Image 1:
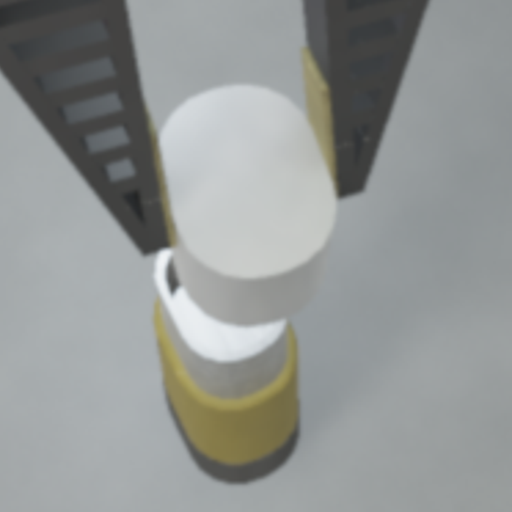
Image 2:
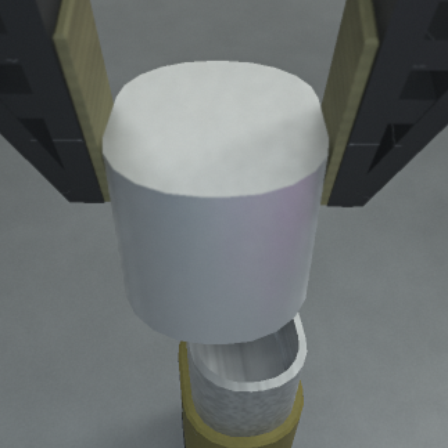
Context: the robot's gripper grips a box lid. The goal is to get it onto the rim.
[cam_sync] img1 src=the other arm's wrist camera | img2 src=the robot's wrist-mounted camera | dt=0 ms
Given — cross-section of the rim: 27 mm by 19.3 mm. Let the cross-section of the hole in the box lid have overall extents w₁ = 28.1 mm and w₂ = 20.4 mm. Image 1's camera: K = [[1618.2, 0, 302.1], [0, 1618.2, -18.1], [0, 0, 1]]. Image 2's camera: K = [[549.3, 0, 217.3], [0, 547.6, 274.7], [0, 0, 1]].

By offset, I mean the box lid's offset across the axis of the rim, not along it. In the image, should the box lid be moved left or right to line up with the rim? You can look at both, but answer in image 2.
Right

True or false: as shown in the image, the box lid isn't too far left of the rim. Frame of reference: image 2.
False

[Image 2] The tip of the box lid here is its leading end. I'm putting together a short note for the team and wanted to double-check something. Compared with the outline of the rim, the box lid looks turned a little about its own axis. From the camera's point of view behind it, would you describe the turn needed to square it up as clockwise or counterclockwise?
Counterclockwise

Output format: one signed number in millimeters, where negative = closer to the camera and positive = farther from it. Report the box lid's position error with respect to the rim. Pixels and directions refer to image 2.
-0.8

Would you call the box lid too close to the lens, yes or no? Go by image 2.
Yes

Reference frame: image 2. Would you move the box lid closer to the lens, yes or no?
No

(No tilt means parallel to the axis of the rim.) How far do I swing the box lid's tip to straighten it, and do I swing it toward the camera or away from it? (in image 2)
6.3°, away from the camera

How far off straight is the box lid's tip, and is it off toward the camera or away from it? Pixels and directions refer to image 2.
6.3°, toward the camera

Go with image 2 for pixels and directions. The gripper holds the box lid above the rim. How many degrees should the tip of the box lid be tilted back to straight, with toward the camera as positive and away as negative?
-6.3°
